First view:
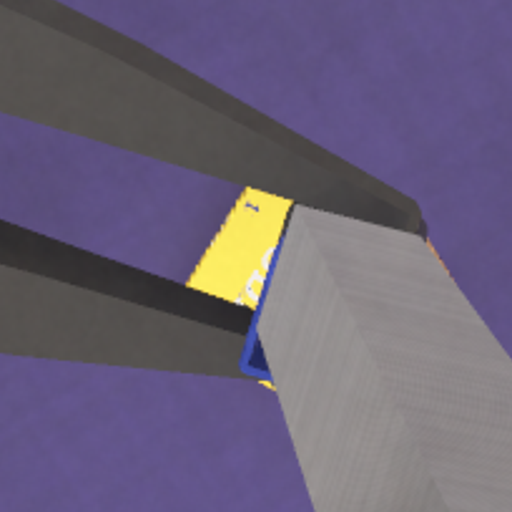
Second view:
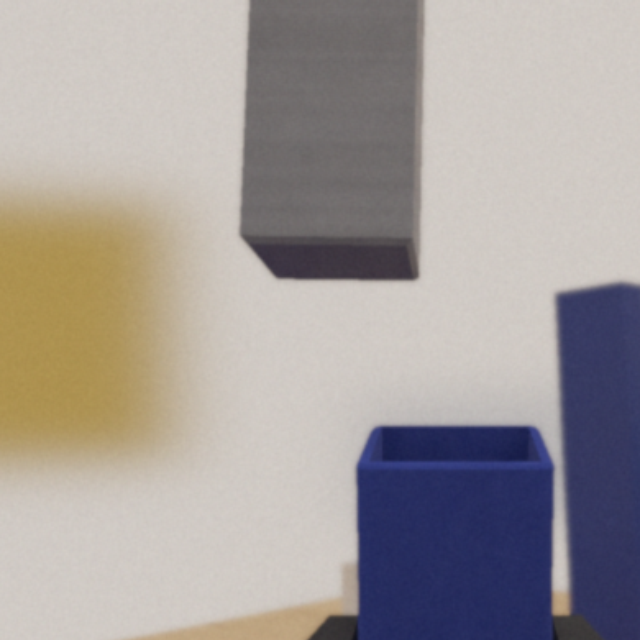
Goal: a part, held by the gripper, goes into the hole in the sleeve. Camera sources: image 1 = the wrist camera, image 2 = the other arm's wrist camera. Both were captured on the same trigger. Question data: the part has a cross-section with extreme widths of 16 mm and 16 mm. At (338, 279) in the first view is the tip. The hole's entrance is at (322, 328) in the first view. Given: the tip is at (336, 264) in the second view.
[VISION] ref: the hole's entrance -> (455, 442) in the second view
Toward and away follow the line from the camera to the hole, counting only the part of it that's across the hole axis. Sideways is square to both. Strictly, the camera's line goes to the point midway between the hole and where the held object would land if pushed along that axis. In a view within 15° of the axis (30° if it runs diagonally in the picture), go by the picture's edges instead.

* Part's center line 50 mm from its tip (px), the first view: (430, 461)
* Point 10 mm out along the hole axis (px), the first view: (314, 349)
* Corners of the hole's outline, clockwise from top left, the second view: (382, 426), (528, 426), (541, 461), (368, 461)
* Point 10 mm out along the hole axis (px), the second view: (455, 345)
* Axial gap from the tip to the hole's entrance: 18.2 mm
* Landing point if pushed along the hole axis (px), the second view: (340, 442)
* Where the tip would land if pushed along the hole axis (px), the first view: (350, 247)
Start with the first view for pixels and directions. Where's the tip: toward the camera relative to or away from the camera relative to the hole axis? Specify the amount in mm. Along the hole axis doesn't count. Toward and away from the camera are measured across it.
Toward, 11.8 mm
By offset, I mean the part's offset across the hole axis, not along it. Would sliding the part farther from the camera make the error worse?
No
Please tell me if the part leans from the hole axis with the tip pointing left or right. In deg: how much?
Left, 16°
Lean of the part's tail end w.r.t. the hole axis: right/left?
Right
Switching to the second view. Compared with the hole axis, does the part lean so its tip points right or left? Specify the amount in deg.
Left, 2°
